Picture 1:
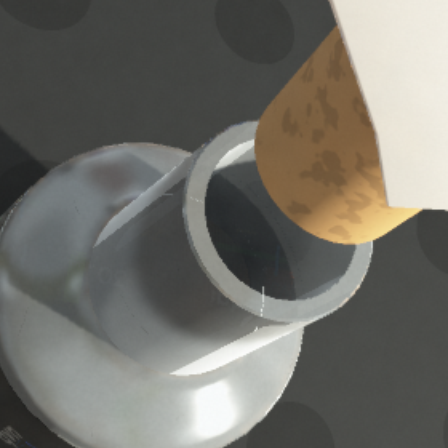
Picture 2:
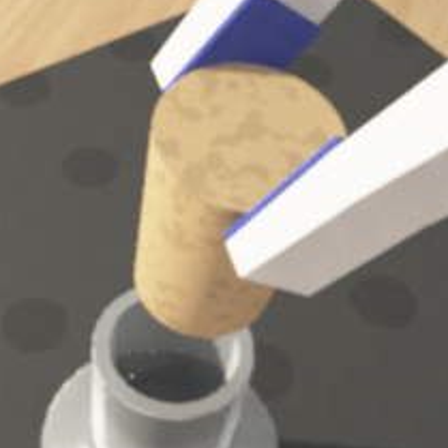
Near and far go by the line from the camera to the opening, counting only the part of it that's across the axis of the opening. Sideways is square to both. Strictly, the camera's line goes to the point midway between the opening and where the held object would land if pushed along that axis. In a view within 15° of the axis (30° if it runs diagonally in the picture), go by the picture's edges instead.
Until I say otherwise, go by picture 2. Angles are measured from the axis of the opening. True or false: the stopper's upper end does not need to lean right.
true
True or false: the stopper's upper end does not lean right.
false
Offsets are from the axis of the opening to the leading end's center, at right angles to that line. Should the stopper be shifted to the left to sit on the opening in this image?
Yes
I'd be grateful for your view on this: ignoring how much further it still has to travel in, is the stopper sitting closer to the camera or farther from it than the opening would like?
farther
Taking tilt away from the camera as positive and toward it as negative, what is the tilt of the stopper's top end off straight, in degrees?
-4°
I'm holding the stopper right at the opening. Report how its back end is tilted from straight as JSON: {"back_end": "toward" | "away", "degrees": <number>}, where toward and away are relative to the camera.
{"back_end": "toward", "degrees": 4}
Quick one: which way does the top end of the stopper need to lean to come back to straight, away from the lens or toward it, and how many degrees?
Away from the lens, 4°
